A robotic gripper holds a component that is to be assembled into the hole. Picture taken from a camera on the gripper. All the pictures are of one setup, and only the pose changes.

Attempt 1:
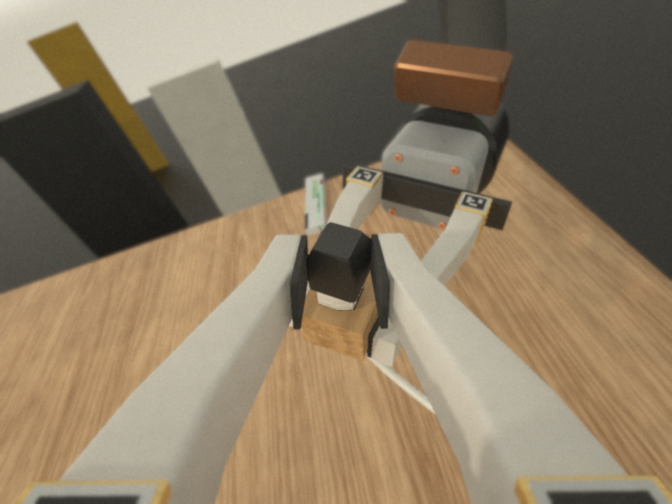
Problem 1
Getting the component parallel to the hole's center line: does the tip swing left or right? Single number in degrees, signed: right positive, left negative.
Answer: 1.0
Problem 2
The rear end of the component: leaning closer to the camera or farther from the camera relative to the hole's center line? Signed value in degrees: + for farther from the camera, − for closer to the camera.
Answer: -0.8
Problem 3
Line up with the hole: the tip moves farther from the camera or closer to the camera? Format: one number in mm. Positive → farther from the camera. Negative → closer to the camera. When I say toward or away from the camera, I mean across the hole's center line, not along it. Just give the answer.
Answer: 1.5
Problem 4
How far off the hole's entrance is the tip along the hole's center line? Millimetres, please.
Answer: 2.3 mm

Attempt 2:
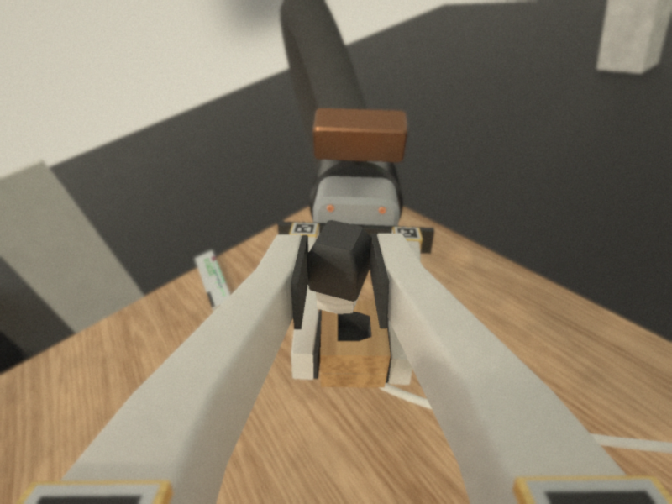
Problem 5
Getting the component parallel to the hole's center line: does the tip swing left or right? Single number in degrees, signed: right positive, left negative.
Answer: -1.9
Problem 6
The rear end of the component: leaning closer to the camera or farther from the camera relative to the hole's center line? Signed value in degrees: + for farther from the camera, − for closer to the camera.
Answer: -2.4
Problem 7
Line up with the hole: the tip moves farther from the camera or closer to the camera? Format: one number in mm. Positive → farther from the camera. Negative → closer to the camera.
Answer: 0.7
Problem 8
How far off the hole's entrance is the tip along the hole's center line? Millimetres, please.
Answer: 16.7 mm

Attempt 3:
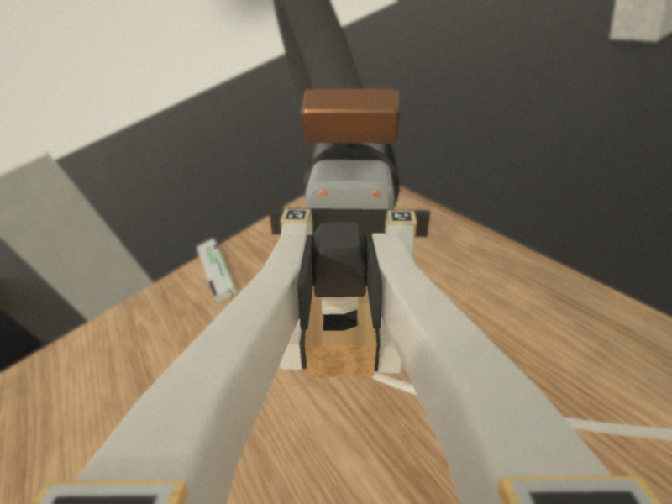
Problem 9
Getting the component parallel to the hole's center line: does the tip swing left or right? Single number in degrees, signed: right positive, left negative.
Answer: 0.0
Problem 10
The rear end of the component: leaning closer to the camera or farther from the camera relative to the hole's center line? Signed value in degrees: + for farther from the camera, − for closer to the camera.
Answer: 0.0
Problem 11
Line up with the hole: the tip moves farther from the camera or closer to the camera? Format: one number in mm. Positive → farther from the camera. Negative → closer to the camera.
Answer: 0.0
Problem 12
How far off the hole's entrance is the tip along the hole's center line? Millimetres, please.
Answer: 10.0 mm

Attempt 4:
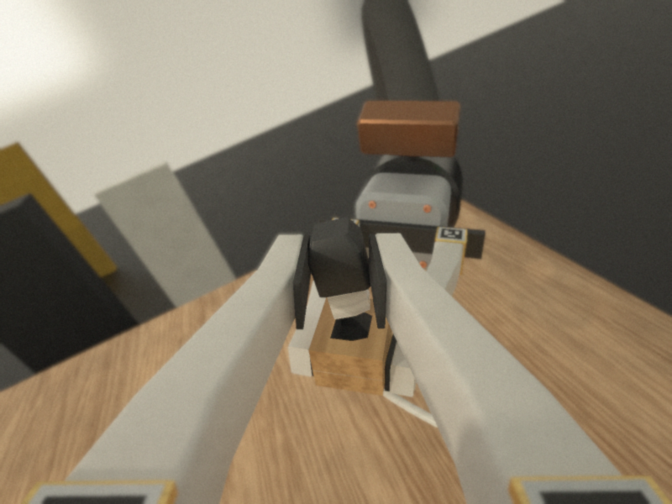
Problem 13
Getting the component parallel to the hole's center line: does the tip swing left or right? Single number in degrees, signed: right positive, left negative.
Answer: -9.4
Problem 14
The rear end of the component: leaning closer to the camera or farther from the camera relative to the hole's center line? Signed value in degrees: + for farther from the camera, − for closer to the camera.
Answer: 9.1
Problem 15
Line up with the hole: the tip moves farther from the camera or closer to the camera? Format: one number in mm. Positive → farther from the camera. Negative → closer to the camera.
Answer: -2.5
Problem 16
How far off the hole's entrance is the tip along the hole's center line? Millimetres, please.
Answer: 9.0 mm

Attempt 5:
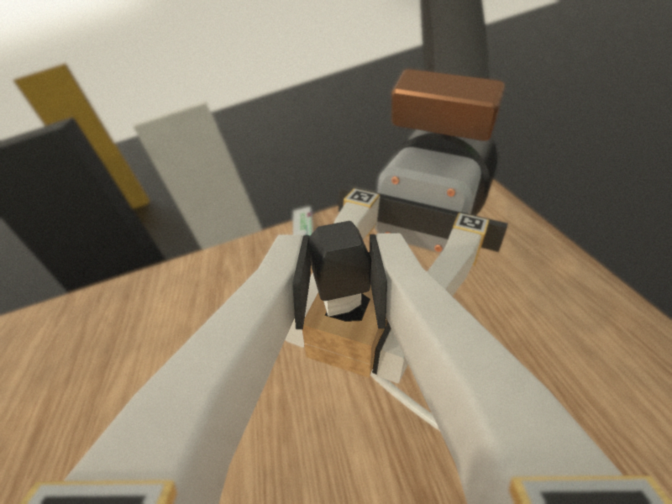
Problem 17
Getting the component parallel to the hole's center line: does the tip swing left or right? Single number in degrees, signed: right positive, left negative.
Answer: 0.0
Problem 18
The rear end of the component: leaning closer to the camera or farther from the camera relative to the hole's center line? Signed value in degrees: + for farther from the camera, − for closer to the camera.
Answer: 0.0
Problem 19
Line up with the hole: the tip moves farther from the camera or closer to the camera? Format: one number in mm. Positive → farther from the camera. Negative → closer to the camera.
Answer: -2.8
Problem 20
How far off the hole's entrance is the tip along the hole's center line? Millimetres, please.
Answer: 0.9 mm

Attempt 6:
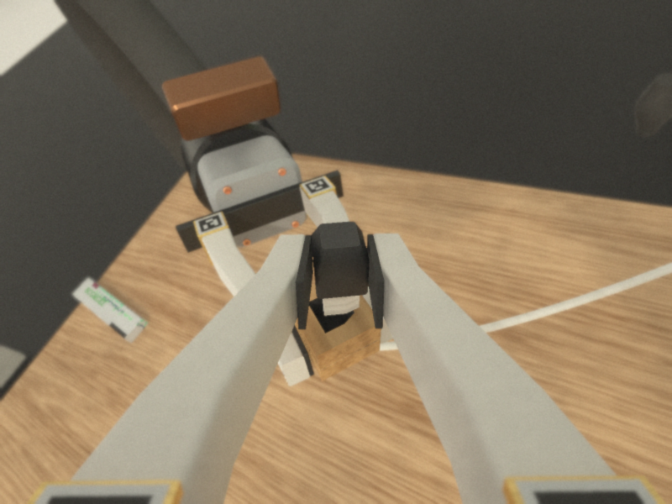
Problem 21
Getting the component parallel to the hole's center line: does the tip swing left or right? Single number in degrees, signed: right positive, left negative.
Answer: 2.7
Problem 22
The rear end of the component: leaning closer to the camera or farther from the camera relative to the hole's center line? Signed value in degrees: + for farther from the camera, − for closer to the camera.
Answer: 6.8
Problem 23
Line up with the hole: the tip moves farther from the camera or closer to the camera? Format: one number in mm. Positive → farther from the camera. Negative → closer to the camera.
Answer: -2.5
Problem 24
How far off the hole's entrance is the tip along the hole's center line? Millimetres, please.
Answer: 3.4 mm

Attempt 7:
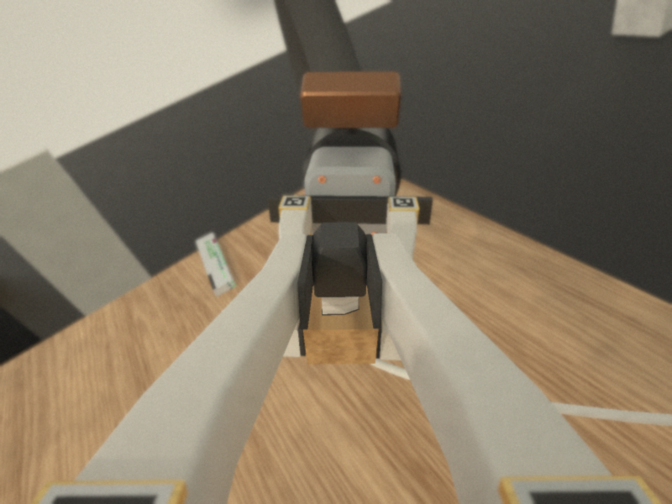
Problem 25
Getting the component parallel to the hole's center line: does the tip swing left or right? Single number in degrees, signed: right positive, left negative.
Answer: 0.0
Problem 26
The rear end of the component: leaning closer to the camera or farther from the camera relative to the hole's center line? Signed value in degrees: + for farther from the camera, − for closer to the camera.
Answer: 0.1
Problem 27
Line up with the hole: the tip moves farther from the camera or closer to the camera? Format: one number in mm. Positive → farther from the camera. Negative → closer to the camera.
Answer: 0.1
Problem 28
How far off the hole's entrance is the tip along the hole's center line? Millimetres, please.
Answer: 0.2 mm

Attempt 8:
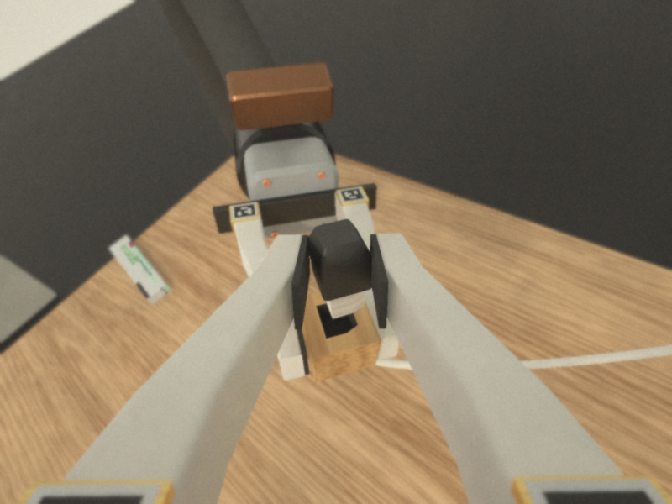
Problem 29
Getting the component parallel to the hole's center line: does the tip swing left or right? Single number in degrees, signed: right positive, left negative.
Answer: -6.6
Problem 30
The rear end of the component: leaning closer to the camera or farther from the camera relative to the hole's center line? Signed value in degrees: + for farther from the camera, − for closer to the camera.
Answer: 9.2
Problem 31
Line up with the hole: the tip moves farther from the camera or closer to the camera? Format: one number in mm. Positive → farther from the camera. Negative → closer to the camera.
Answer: -0.6
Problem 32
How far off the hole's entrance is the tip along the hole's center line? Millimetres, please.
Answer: 12.2 mm
